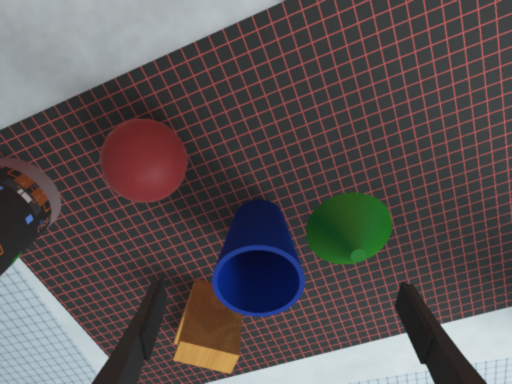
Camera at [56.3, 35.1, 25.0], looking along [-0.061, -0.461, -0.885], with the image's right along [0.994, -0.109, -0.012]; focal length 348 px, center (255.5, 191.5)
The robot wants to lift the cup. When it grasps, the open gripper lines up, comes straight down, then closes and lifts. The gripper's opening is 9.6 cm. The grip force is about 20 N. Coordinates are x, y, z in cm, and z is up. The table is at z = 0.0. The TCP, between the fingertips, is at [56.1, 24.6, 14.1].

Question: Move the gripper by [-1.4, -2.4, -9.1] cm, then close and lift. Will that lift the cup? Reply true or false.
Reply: false
